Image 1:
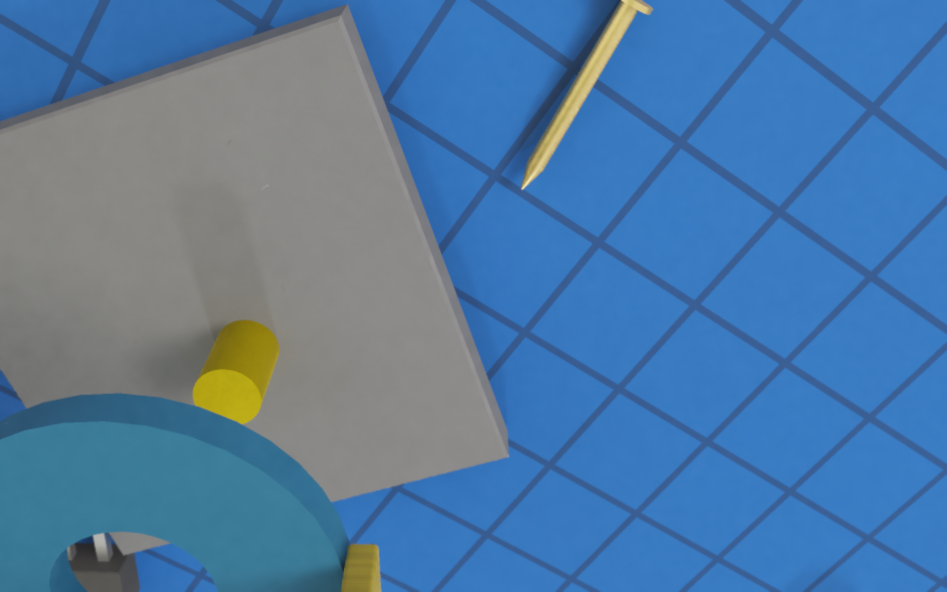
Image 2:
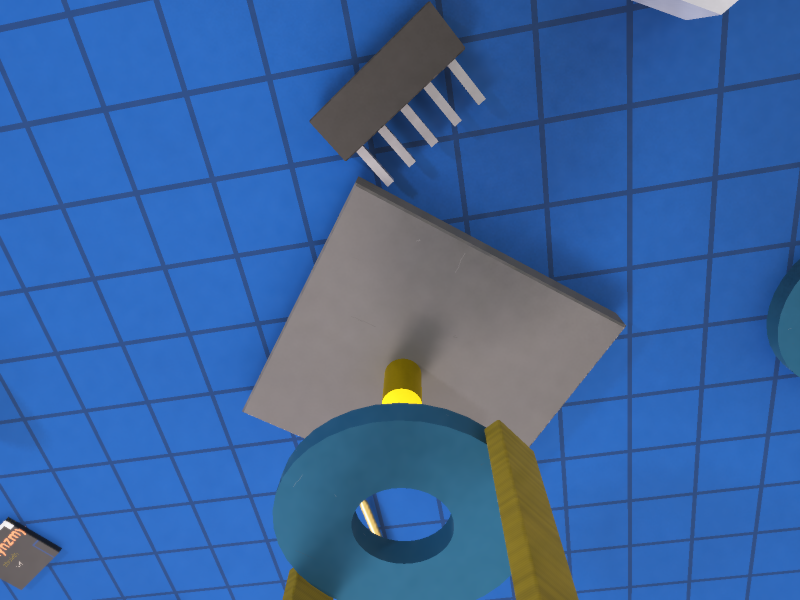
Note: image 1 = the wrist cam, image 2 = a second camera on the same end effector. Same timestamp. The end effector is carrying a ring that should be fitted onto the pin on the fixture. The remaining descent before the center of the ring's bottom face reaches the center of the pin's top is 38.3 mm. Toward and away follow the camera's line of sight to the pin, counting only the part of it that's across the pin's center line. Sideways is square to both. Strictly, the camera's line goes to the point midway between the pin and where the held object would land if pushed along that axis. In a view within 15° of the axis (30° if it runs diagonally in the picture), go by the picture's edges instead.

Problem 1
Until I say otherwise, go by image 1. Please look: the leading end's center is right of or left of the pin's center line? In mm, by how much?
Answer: left, 1.3 mm
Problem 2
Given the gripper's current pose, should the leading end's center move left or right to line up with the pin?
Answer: right
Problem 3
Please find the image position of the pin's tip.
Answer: [227, 398]
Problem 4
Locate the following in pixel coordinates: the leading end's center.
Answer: [149, 561]
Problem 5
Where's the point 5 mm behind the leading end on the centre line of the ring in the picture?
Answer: [137, 590]
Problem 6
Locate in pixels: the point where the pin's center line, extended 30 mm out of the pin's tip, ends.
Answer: [177, 519]
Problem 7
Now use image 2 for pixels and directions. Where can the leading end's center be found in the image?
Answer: [403, 505]
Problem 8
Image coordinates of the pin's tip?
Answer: [401, 405]
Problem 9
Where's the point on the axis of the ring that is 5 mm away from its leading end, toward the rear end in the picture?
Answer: [402, 523]
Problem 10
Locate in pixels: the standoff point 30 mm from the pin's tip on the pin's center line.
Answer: [399, 481]
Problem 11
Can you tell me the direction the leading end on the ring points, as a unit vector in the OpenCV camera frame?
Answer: [0.03, -0.41, 0.91]
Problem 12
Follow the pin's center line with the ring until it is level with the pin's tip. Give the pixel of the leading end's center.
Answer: [405, 403]
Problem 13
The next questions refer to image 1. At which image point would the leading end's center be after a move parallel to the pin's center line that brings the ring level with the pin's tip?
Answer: [218, 397]
